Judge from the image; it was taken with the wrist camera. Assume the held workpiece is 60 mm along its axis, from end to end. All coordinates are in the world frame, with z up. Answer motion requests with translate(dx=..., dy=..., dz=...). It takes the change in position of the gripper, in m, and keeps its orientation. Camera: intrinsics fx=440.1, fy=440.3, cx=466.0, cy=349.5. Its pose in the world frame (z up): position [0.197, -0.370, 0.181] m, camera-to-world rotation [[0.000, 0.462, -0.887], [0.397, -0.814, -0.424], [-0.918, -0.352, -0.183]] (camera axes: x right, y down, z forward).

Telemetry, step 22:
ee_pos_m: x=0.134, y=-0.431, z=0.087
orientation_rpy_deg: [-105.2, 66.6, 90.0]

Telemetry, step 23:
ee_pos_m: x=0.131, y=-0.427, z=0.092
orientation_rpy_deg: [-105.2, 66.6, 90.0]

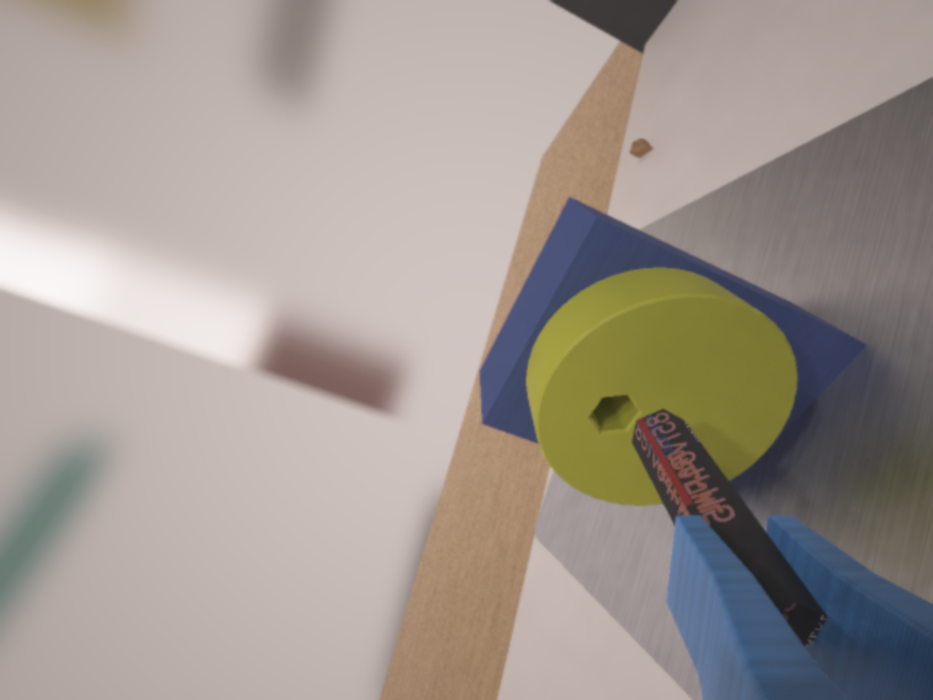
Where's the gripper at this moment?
x=0.131, y=-0.427, z=0.092
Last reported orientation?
[-105.2, 66.6, 90.0]
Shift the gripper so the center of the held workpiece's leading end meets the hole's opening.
translate(dx=-0.022, dy=-0.011, dz=0.001)
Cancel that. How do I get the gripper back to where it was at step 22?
translate(dx=0.003, dy=-0.004, dz=-0.005)
